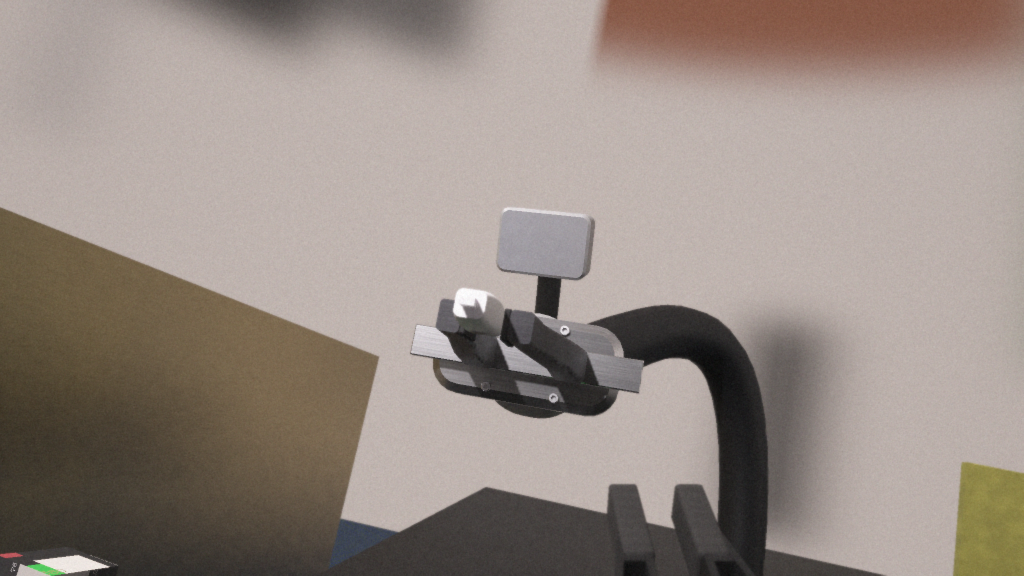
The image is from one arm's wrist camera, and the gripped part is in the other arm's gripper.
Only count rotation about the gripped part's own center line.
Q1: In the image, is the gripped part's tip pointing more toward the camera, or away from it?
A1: Toward
